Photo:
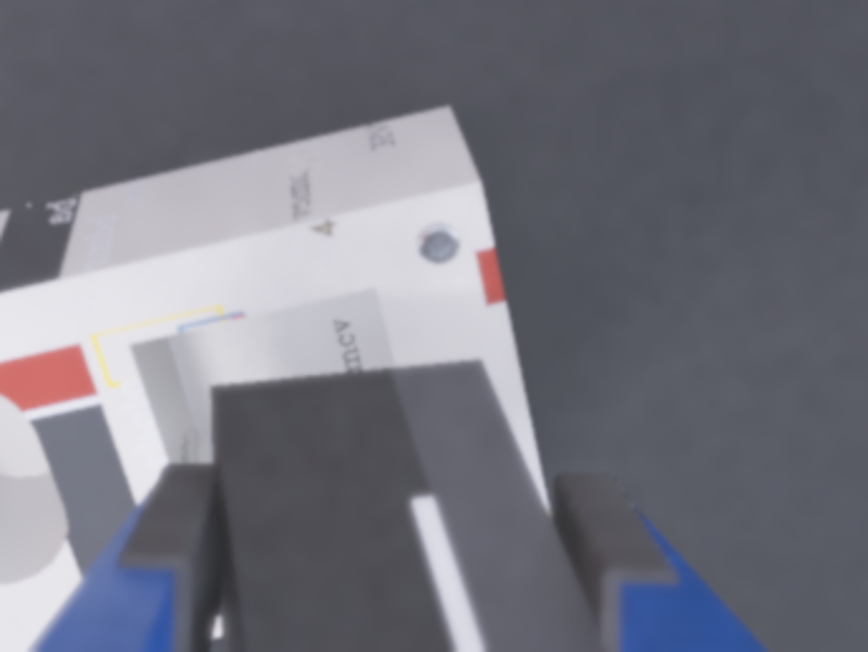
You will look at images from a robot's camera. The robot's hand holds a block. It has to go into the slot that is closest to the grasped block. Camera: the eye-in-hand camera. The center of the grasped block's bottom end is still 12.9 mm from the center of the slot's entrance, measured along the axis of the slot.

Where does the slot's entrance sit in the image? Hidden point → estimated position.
[281, 419]

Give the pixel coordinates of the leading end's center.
[342, 467]

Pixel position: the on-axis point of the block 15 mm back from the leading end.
[374, 594]

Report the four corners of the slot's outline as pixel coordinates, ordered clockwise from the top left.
[128, 344], [375, 286], [426, 489], [194, 542]

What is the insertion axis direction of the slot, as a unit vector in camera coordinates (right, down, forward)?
[-0.04, -0.34, 0.94]

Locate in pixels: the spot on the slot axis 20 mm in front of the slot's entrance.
[288, 551]

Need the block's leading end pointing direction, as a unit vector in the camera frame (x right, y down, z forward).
[-0.16, -0.44, 0.89]

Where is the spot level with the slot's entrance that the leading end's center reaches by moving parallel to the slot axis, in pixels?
[333, 389]

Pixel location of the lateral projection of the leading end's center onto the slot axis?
[285, 499]

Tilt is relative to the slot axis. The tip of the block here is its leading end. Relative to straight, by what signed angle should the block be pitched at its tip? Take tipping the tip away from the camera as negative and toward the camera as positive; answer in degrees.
-7°

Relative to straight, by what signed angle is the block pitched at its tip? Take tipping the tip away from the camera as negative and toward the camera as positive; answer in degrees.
+7°

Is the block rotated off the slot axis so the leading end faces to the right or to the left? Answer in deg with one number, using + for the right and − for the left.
-6

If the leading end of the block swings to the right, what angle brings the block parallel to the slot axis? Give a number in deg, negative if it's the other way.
6

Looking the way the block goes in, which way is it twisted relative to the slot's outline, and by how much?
Clockwise, 13°

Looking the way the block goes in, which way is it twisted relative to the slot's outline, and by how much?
Clockwise, 13°

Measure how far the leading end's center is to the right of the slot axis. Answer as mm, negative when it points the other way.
6

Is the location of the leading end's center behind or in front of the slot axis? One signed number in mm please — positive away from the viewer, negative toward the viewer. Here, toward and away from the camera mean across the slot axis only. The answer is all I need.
-3

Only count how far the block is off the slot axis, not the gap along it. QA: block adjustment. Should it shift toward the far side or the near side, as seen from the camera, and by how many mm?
Far side, 3 mm
